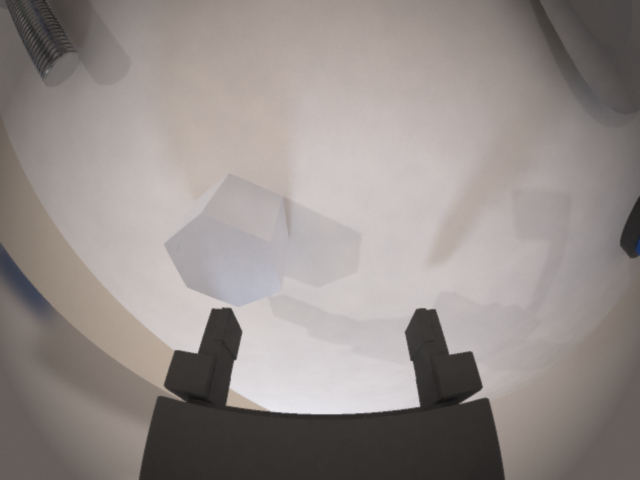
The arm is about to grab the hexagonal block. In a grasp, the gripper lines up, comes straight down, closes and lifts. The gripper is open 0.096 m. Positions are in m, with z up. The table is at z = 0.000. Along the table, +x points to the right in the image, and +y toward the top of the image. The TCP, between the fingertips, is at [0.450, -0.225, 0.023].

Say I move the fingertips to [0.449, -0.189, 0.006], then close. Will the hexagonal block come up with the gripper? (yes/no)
no
